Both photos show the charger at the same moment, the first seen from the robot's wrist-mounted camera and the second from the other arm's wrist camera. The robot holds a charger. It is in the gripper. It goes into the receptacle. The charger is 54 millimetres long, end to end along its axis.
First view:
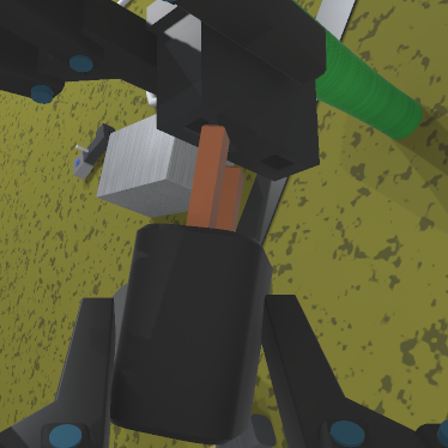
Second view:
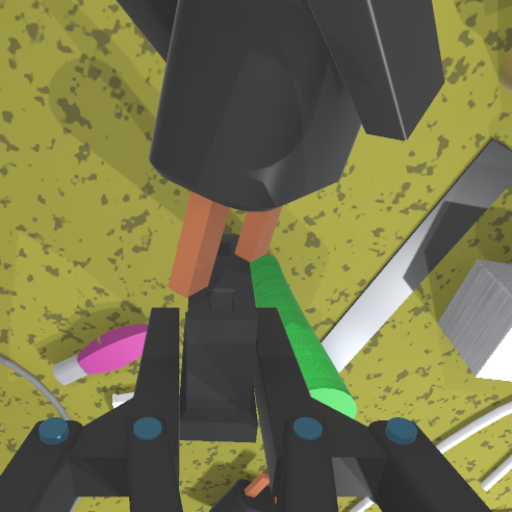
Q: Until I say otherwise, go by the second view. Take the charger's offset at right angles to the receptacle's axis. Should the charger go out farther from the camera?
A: Yes

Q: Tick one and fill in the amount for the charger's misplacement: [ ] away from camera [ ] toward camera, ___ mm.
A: Toward camera, 5 mm
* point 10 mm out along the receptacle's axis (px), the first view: (243, 194)
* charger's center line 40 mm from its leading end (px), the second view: (290, 35)
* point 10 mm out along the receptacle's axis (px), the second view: (222, 223)
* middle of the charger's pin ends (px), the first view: (225, 152)
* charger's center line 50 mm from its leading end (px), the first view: (184, 407)
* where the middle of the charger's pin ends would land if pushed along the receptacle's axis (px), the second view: (220, 283)

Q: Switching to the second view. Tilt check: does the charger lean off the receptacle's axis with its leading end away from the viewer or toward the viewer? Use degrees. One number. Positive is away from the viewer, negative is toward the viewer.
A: 0
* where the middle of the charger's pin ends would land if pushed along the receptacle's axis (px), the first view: (225, 139)
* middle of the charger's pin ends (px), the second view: (221, 270)

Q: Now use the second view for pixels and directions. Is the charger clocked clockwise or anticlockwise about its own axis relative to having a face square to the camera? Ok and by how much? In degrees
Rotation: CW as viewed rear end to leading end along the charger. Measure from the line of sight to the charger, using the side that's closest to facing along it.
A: clockwise, 25°
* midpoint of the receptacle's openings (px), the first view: (242, 147)
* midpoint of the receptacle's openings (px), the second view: (220, 271)

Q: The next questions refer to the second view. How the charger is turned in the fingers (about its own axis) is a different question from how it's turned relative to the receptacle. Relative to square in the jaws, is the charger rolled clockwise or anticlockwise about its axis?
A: anticlockwise

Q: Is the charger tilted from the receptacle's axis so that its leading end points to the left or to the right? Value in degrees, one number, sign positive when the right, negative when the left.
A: -12

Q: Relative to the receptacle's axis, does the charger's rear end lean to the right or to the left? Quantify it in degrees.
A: right, 12°

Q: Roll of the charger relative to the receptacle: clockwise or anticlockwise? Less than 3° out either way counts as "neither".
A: clockwise

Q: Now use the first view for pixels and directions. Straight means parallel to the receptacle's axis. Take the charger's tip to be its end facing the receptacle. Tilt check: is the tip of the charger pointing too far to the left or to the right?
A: right

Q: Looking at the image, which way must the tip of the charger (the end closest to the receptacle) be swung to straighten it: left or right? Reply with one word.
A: left
